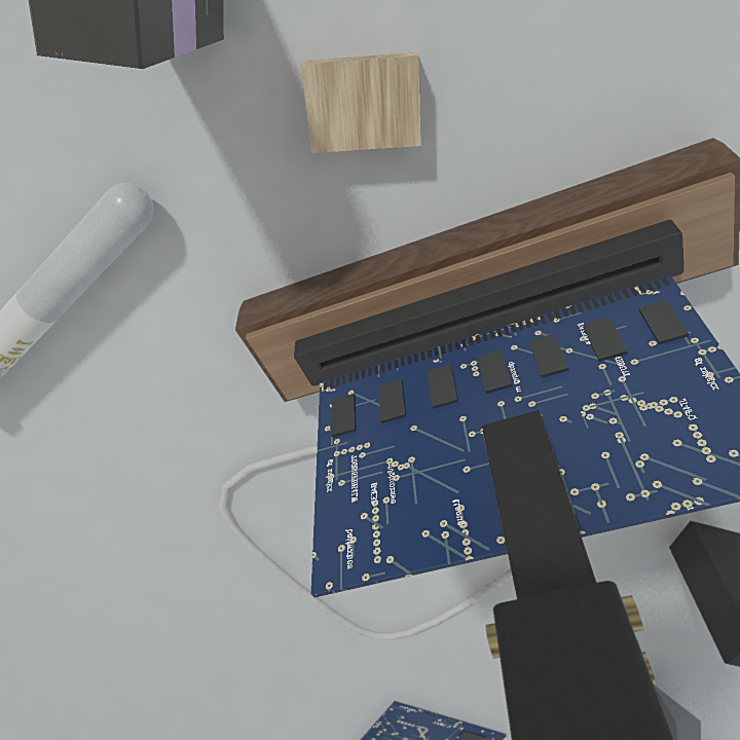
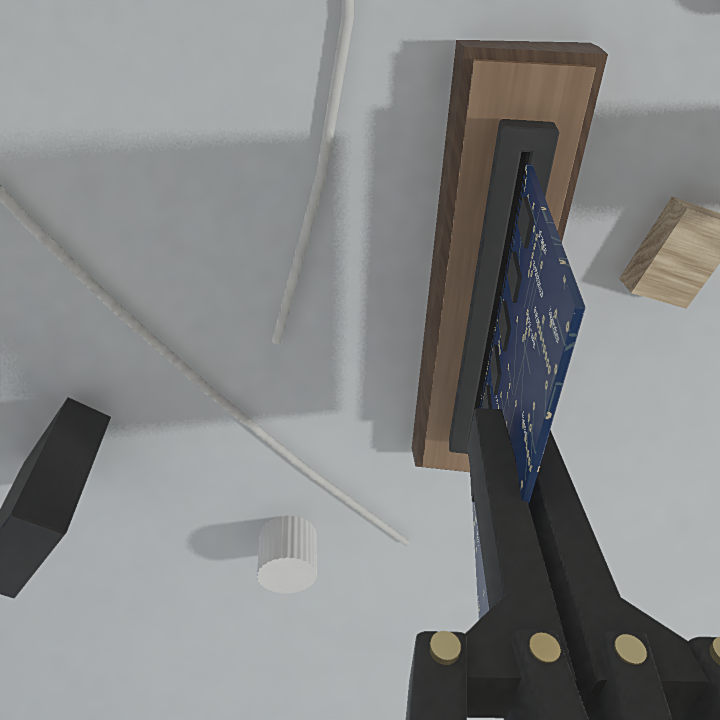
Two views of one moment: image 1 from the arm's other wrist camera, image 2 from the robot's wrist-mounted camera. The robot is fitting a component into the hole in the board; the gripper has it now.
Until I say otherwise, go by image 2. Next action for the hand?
It's lined up and straight, so push it straight in.
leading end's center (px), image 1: [484, 334]
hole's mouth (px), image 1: [480, 317]
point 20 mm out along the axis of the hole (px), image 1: [492, 363]
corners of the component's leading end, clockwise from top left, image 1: [328, 379], [660, 278], [660, 282], [330, 383]
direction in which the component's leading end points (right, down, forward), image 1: [-0.03, -0.67, 0.74]
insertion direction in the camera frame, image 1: [-0.03, -0.67, 0.74]
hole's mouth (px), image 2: [494, 321]
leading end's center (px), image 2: [495, 335]
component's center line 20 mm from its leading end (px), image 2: [501, 377]
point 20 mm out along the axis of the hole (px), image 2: [498, 360]
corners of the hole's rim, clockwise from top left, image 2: [520, 160], [529, 161], [475, 438], [468, 438]
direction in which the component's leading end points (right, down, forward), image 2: [0.11, -0.59, 0.80]
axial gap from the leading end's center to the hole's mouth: 0.008 m
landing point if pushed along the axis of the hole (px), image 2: [494, 321]
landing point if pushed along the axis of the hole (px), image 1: [480, 317]
